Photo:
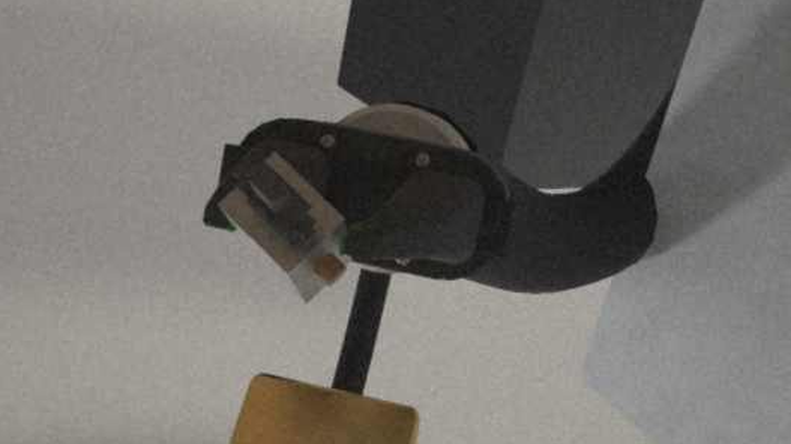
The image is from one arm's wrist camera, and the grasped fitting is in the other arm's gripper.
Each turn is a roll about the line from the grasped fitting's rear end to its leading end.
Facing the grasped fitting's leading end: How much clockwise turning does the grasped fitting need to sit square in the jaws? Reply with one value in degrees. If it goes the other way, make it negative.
-31
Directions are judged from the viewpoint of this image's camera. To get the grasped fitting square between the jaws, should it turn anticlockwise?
Yes
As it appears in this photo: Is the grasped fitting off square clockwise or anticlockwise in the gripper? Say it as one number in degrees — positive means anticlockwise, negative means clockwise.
-31
